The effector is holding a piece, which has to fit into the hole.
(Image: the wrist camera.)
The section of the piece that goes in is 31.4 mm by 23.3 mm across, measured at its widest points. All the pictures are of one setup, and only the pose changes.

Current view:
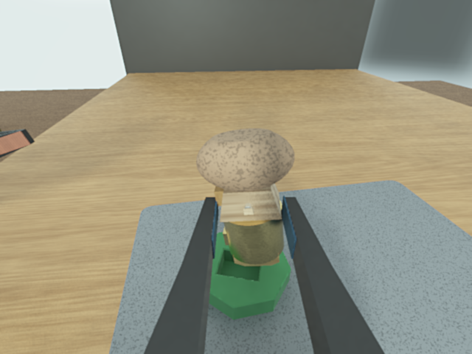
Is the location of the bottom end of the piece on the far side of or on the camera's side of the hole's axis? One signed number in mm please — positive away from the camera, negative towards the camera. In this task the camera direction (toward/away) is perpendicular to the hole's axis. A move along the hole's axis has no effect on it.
-2
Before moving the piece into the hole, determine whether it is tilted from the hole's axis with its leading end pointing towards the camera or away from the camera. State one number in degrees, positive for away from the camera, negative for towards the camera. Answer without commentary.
-1.4
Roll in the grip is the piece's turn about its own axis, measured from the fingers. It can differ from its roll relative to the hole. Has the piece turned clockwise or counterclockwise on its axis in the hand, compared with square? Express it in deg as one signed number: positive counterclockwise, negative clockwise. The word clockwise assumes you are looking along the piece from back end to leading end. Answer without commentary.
-5.2
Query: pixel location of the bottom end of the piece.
x=258, y=257
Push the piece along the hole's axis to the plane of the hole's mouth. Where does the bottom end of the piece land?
x=257, y=266

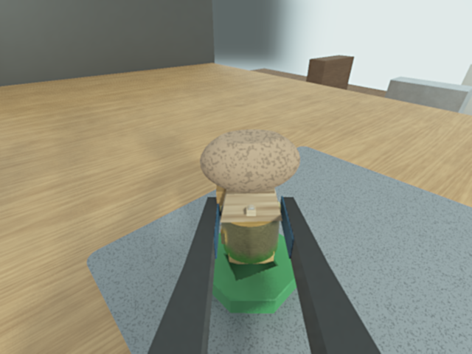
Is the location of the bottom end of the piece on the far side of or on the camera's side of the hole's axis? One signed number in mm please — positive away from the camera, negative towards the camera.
3
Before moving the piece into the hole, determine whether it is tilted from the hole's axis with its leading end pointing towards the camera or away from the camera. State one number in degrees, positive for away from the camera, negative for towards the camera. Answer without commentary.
1.2
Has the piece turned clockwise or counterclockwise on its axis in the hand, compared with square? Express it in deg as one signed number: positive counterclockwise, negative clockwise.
0.0
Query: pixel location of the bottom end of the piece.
x=250, y=255
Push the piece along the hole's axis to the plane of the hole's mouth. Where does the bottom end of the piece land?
x=250, y=256

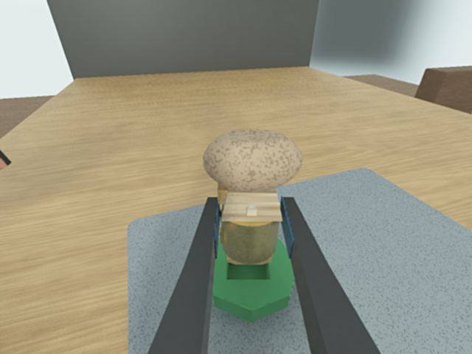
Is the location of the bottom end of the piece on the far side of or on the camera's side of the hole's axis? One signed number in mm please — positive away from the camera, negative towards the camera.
0
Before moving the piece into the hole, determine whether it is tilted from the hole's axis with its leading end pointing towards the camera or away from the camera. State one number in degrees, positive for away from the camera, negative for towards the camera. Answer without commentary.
0.0
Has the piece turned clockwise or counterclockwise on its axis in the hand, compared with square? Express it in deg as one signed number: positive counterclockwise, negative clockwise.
0.0
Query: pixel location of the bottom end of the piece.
x=248, y=256
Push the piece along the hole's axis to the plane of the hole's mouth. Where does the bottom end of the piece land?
x=248, y=265

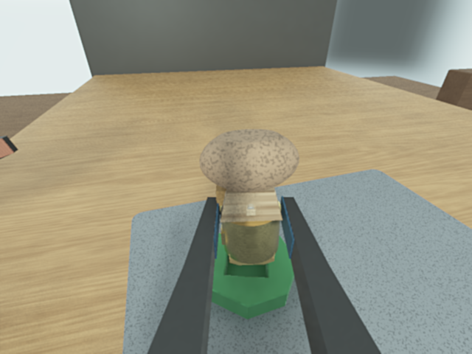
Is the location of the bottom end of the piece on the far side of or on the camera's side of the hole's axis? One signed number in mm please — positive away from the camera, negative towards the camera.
0
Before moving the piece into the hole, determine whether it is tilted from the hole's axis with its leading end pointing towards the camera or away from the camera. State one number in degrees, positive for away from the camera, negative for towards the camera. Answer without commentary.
0.0
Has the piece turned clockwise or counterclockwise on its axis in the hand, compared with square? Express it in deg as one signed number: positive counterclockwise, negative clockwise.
0.0
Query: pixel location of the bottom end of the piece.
x=251, y=256
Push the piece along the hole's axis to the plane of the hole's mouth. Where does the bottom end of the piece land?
x=251, y=262

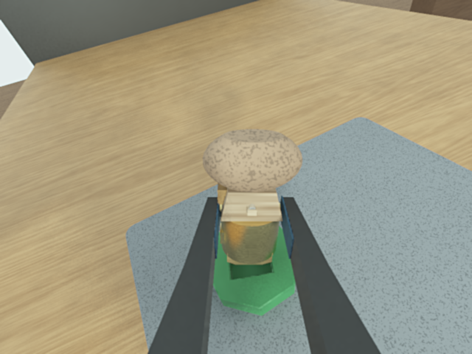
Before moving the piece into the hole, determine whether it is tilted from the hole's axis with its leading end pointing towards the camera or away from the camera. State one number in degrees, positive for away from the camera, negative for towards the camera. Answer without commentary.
-10.4
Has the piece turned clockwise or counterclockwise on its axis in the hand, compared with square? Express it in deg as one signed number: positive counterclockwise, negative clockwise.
0.0
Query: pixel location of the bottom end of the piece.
x=248, y=256
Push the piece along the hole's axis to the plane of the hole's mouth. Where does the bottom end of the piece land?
x=249, y=260

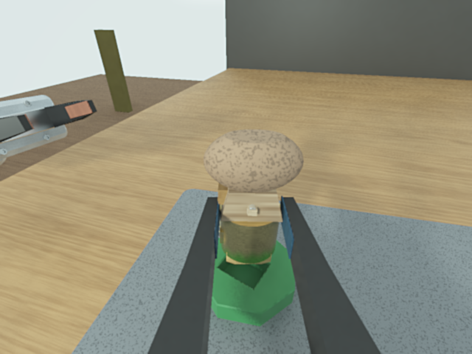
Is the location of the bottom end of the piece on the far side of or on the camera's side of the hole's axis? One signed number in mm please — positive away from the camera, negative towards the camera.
6
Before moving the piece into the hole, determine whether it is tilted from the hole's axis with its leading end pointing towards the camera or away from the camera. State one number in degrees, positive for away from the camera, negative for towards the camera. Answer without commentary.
0.6
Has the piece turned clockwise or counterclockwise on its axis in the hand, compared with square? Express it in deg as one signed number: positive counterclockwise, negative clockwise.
0.0
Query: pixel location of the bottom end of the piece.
x=247, y=256
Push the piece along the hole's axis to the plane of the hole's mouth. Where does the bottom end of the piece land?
x=247, y=259

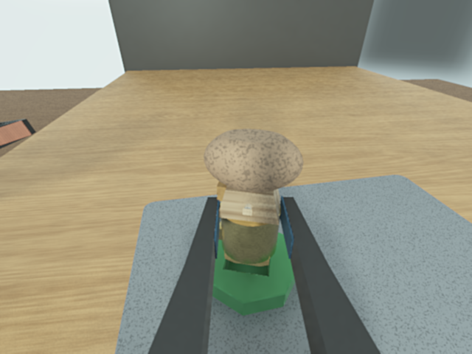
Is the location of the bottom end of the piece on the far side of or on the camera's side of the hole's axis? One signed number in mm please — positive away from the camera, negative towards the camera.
0
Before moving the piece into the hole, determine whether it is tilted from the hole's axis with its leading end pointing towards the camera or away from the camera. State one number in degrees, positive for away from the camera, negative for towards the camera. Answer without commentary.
-0.3
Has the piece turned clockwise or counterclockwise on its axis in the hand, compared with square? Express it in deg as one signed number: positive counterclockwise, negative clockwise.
-10.2
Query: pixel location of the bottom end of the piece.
x=248, y=256
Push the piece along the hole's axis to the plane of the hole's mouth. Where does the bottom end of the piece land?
x=248, y=258

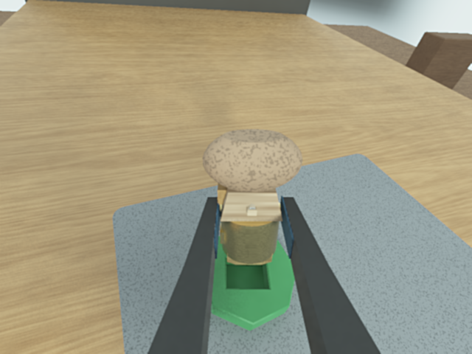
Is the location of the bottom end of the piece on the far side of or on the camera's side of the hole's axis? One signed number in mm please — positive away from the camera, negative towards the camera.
8
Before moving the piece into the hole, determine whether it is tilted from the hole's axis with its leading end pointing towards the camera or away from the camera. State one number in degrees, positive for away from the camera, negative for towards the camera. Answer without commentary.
-9.5
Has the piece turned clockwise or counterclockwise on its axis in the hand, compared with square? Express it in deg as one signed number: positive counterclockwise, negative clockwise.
0.0
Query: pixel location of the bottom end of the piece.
x=248, y=256
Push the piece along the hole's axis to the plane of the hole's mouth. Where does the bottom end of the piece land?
x=246, y=262
